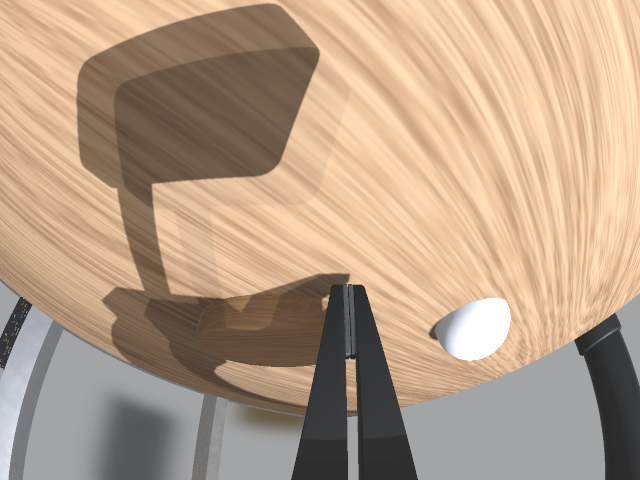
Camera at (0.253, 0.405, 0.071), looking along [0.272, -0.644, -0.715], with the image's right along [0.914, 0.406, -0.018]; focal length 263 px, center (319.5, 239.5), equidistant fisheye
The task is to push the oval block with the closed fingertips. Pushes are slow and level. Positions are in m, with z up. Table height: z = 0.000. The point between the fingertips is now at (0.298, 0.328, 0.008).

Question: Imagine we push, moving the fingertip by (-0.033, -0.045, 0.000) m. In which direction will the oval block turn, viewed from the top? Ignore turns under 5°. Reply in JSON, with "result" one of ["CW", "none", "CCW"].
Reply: {"result": "CCW"}

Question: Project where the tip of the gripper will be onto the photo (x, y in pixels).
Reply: (245, 315)

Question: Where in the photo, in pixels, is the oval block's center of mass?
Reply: (269, 336)

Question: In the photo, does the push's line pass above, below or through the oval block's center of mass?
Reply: Above it
